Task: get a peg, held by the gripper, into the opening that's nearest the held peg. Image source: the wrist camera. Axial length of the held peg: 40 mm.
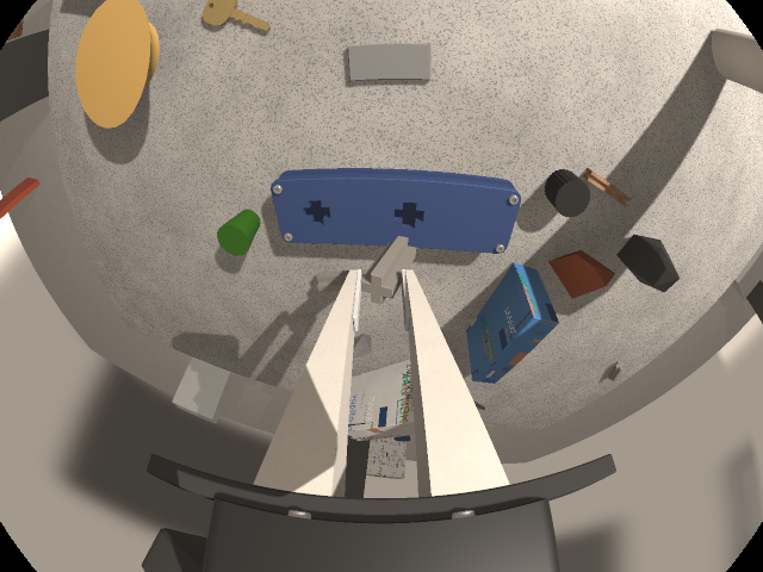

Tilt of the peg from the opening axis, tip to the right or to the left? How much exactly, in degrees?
right, 15 degrees
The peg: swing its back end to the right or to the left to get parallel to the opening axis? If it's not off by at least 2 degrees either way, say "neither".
right
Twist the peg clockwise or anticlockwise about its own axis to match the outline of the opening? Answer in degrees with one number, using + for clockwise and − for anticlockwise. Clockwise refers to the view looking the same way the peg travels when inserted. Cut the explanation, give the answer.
0
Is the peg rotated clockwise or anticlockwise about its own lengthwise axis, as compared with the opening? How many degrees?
0 degrees
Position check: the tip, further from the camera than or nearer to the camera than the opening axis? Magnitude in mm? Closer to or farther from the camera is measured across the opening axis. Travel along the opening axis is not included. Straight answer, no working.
further, 9 mm
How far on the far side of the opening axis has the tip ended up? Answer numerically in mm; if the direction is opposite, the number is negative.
9
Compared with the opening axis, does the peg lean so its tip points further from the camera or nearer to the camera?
further
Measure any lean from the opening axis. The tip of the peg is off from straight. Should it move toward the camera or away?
toward
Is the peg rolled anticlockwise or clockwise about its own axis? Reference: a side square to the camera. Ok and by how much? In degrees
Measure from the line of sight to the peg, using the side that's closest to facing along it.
anticlockwise, 25 degrees
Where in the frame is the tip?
[402, 248]
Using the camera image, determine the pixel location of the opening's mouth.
[409, 215]
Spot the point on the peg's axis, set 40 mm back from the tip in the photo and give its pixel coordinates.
[376, 290]
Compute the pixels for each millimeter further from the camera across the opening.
1.5
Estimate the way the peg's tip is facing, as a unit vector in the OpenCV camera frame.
[0.35, -0.55, 0.76]
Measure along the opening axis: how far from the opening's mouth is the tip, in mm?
22 mm
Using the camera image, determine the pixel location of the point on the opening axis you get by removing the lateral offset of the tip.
[408, 236]
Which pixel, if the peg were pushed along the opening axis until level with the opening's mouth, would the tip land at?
[403, 227]
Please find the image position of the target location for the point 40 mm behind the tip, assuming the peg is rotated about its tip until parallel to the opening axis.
[399, 303]
